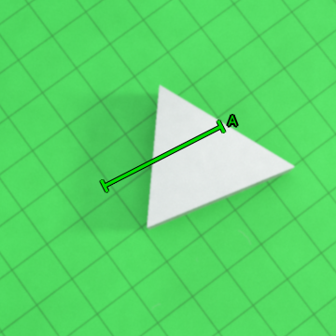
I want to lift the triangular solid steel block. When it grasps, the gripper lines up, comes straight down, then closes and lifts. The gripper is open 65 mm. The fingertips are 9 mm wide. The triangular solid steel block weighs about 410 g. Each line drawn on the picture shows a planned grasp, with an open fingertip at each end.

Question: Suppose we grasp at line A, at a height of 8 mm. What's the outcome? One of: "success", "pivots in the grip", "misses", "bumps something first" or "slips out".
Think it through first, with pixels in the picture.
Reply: Open fingertips: (104, 186) and (221, 126)
Way in: a finger hits the triangular solid steel block at (225, 128).
Answer: bumps something first
